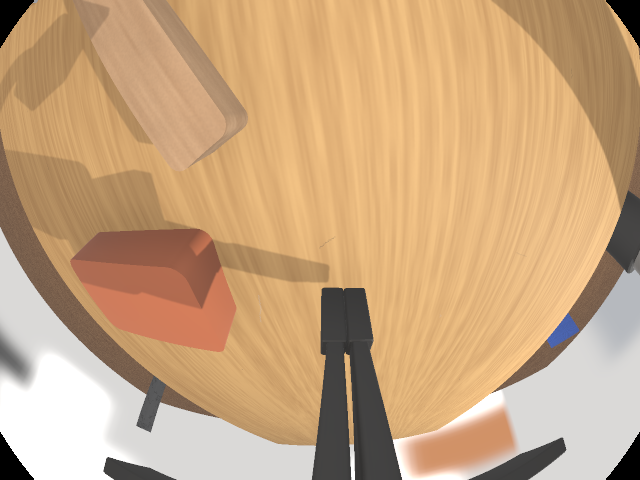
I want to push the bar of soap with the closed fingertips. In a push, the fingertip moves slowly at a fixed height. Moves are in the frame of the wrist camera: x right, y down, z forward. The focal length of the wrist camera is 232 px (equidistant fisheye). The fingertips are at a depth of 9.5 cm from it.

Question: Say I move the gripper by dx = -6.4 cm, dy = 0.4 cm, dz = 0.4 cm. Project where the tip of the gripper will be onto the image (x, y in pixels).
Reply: [204, 297]

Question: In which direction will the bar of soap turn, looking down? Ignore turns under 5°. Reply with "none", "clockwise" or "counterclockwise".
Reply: none
